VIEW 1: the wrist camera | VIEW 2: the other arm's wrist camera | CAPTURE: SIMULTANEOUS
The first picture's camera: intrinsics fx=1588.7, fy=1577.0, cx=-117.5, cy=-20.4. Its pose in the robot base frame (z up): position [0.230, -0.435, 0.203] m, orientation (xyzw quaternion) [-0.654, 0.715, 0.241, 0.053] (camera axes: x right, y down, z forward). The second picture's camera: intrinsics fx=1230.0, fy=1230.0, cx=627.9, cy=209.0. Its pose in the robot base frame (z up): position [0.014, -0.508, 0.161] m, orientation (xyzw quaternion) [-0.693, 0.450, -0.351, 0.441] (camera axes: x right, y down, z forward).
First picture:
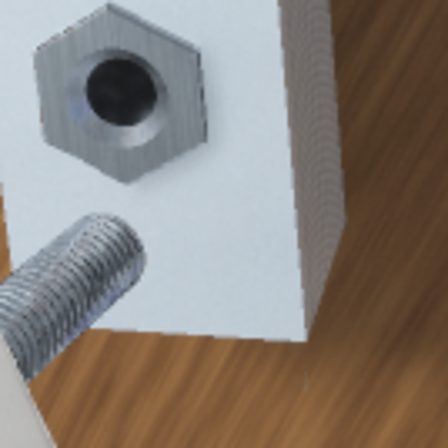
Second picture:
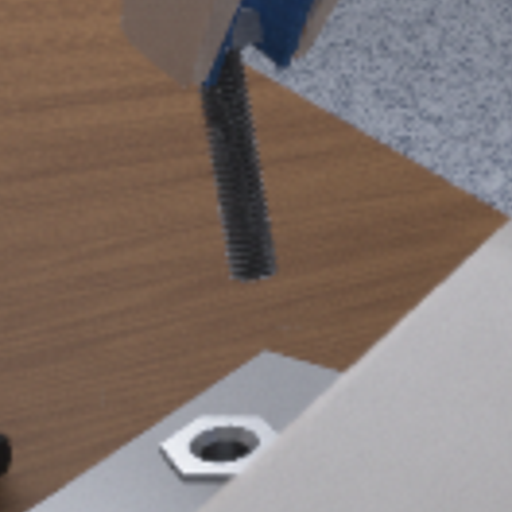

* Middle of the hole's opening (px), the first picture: (116, 98)
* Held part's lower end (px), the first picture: (108, 250)
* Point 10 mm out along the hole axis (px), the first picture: (92, 129)
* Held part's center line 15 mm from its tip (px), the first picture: (30, 317)
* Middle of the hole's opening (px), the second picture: (224, 443)
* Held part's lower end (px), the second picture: (254, 274)
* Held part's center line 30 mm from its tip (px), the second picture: (224, 95)
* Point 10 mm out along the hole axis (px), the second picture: (222, 395)
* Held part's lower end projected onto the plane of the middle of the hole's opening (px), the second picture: (259, 462)
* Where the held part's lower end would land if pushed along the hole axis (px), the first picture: (193, 114)

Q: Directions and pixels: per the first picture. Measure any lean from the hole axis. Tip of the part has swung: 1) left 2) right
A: 2

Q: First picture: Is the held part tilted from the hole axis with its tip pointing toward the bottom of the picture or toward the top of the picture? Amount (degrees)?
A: Down, 0.1 degrees

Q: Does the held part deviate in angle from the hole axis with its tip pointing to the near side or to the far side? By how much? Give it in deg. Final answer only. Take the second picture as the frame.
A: Near side, 7.9 degrees

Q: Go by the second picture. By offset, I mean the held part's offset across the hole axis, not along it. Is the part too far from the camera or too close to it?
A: Too close to the camera, by 6.9 mm.
